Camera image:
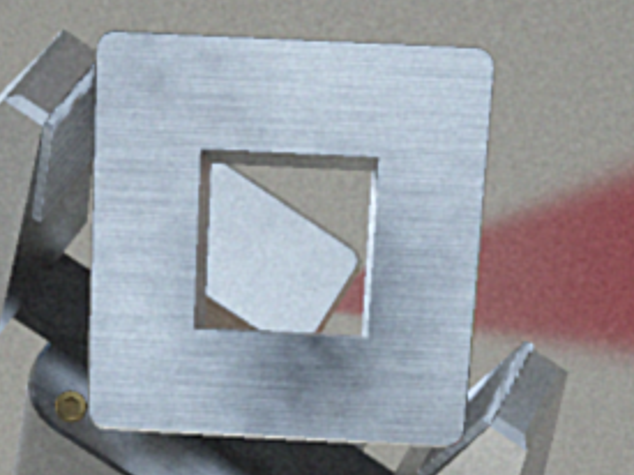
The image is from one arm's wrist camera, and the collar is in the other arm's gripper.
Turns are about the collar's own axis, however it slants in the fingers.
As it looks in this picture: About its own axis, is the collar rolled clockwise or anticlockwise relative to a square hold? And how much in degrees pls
30° anticlockwise
